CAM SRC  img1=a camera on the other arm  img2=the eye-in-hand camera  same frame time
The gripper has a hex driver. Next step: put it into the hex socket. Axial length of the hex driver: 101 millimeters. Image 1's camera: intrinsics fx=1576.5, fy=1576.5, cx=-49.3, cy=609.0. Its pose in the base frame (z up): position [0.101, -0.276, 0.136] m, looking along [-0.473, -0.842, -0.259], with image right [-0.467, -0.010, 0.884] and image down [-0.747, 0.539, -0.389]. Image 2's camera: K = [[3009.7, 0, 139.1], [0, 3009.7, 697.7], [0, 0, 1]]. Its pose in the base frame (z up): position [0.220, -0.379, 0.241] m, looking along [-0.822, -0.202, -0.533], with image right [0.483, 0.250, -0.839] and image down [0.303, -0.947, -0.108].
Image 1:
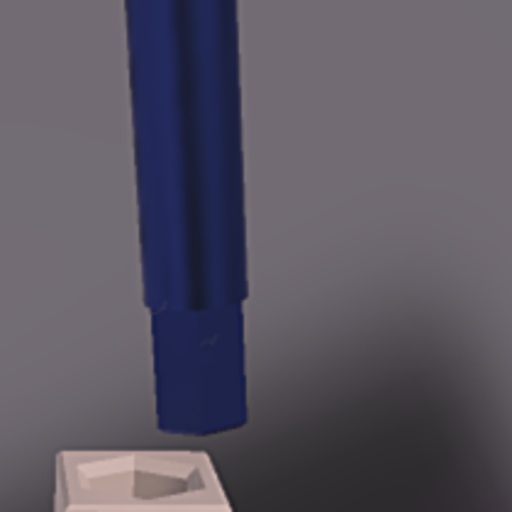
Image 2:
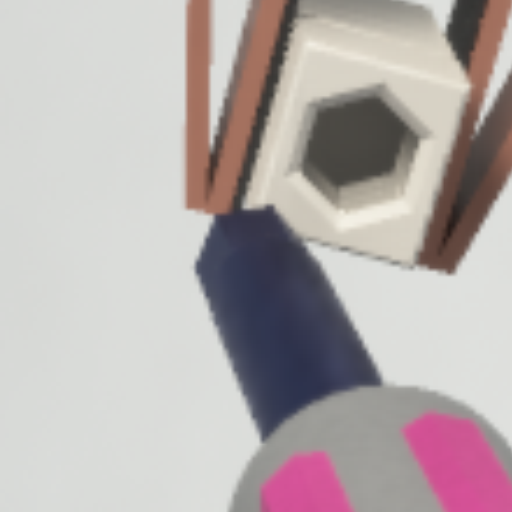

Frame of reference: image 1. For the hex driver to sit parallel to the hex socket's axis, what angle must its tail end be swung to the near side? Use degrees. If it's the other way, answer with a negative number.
0

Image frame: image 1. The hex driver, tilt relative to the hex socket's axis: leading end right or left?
Right

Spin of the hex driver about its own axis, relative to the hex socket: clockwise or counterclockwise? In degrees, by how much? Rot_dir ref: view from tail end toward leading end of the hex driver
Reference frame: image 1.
6° clockwise

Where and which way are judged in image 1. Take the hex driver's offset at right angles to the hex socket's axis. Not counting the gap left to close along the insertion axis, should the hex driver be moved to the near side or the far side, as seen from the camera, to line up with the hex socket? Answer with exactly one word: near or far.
near

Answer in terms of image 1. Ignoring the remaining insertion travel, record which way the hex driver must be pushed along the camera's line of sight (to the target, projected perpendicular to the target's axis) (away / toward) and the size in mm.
Toward, 9.0 mm
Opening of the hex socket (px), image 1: [139, 476]
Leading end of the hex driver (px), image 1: [202, 424]
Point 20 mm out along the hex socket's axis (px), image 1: [153, 206]
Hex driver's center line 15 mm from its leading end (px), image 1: [192, 234]
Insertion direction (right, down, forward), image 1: [0.00, 0.92, 0.40]
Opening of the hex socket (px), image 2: [360, 157]
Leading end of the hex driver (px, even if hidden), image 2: [250, 256]
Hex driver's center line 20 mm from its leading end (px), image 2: [290, 343]
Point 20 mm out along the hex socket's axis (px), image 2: [380, 221]
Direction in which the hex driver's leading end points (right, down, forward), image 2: [-0.10, -0.41, 0.91]
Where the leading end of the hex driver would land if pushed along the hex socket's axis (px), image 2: [249, 250]
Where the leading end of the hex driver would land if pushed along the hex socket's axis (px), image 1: [200, 444]

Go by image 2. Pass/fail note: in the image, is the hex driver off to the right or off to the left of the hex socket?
Off to the left

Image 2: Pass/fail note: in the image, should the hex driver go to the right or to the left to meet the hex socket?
To the right
